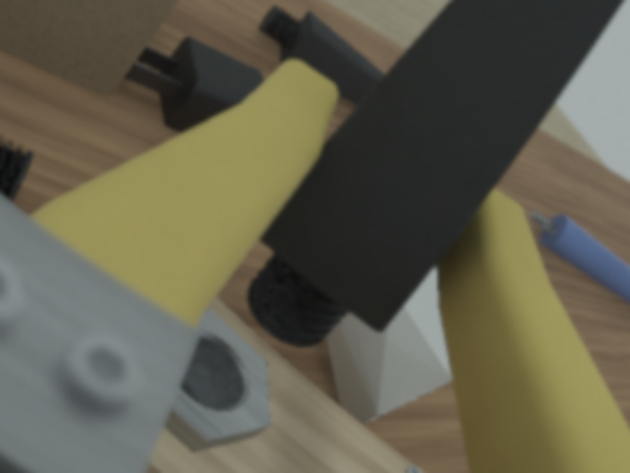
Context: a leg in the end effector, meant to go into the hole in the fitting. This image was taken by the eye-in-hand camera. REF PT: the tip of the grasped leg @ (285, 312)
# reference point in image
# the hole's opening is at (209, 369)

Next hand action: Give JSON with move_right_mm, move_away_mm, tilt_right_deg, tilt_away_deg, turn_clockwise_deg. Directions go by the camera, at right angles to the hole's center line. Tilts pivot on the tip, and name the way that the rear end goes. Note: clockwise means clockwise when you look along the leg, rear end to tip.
{"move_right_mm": -1.7, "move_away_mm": 1.4, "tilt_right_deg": 5, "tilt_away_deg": 2, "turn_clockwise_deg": 0}
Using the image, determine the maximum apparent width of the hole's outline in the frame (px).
88
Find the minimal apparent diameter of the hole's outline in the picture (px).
59
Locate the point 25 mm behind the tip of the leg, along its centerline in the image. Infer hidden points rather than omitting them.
(368, 214)
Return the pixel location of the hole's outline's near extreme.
(186, 389)
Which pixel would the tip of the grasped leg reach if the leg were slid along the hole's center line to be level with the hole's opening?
(212, 379)
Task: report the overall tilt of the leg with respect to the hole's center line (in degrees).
5
